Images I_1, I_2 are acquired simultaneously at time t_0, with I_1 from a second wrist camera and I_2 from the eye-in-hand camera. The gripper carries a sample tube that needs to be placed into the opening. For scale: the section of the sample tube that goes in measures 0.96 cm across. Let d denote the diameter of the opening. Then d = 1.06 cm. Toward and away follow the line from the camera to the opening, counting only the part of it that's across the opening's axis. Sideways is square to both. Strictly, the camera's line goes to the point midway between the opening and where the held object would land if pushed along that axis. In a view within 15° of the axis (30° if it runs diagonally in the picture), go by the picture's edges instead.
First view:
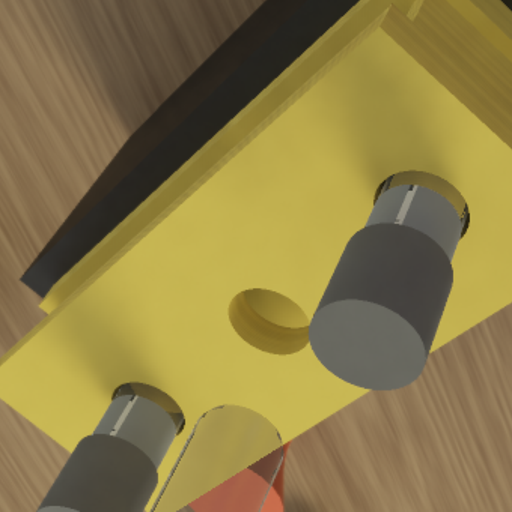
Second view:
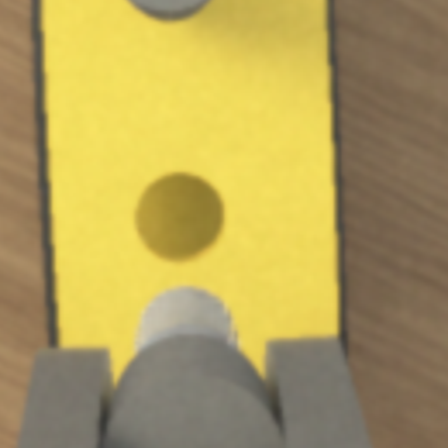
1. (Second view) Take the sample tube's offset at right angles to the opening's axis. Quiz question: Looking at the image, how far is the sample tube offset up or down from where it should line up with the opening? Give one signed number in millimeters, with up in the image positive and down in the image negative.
-8.7 mm
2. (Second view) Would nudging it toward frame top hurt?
No
